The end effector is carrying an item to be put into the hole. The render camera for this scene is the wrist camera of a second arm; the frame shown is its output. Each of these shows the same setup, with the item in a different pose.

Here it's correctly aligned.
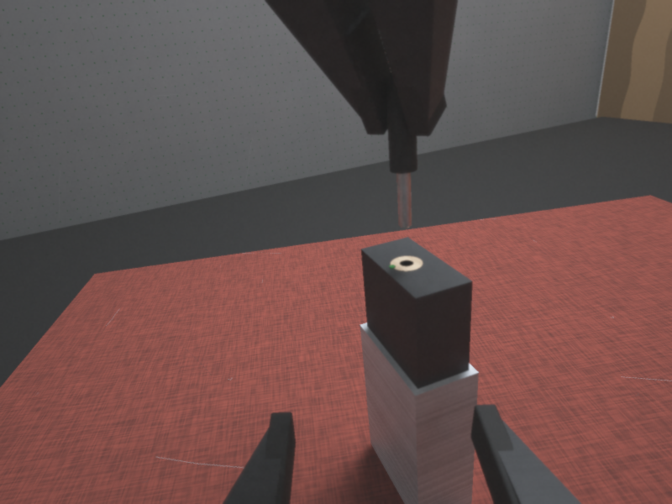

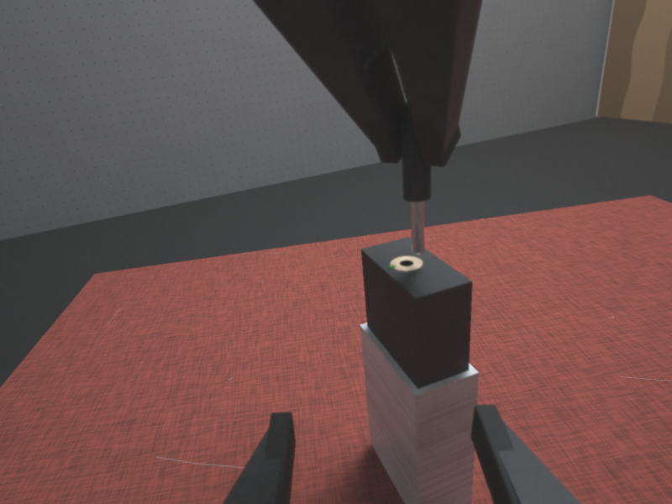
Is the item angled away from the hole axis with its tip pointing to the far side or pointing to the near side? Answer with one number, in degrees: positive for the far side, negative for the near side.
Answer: 0
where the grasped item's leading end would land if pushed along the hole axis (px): (418, 266)

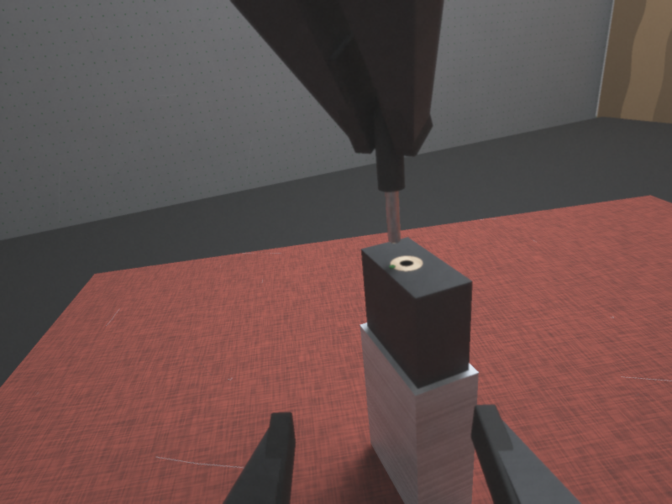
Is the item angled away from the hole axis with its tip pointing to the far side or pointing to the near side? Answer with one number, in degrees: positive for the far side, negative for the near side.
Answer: 1
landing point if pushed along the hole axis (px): (395, 264)

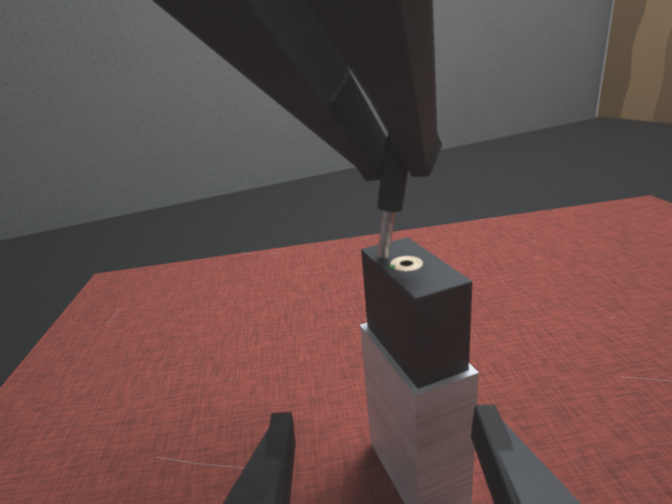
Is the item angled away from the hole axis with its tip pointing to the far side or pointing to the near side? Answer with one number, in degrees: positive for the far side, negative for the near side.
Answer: 2
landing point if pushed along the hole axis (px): (382, 257)

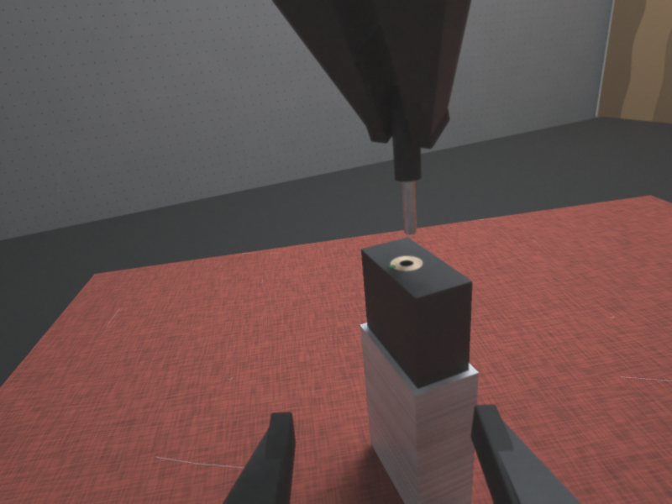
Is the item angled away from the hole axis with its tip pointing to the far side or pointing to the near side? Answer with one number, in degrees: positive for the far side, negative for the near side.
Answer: -2
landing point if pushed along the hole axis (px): (411, 259)

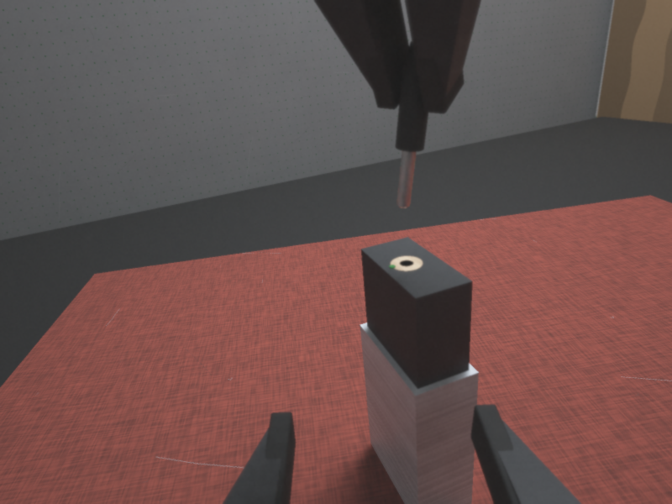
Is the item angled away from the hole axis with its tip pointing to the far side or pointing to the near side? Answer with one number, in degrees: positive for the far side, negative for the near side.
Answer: 4
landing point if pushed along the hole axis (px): (405, 264)

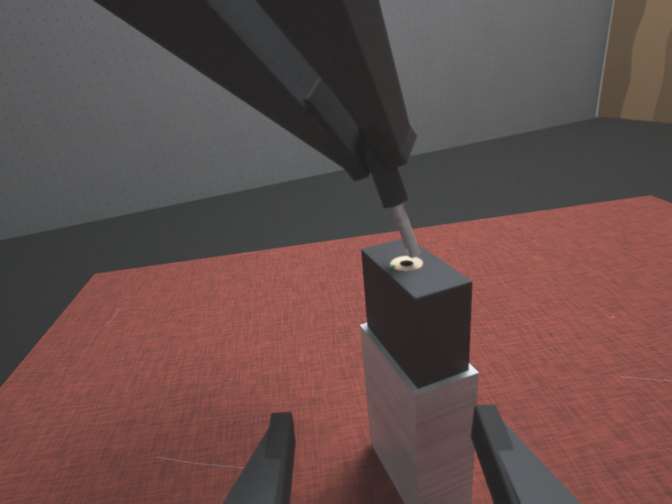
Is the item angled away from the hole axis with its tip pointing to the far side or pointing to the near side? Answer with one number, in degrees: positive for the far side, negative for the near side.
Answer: -10
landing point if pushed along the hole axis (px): (415, 265)
